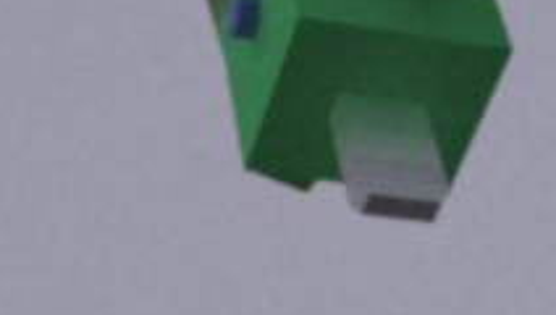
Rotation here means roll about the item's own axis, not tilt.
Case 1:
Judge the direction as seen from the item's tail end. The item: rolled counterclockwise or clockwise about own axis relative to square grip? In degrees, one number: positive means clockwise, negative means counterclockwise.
17
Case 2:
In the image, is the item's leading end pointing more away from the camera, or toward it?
toward
